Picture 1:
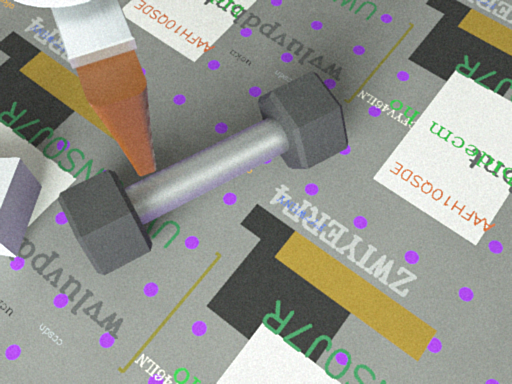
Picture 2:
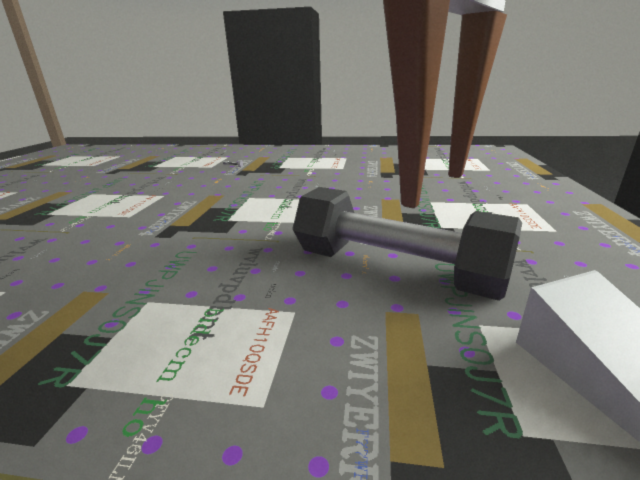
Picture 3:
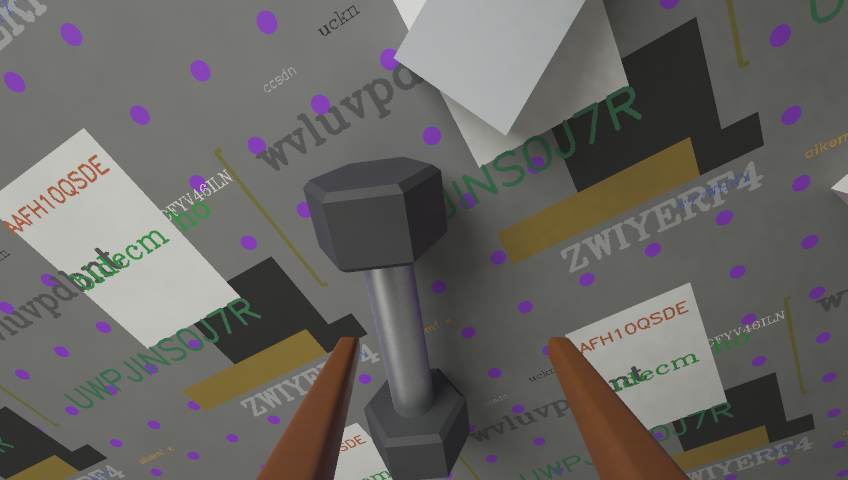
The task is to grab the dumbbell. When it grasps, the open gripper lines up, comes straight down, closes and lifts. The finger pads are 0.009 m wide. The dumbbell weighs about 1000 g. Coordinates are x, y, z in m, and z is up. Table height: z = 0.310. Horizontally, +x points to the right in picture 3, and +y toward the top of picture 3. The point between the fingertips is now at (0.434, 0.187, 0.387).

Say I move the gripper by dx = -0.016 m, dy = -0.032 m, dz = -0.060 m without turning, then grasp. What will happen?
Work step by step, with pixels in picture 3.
Open fingertips: (351, 316) and (476, 316)
Their height above the table: 0.017 m
Way in: clear.
The fingers overlap it by 0.021 m from their tips.
Width at the pads: 0.024 m
Once gripped, the pads press on it about 5° from head-on.
Weight: about 1000 g
Center of mass: (400, 330), 0.003 m horizontally from the middle of where it's gripped
The pads can hold that.
Answer: It's held firmly, and lifts cleanly.

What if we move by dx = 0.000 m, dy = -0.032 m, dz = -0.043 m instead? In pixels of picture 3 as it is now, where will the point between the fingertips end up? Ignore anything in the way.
(445, 336)

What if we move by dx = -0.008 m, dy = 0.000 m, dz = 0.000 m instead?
(432, 345)
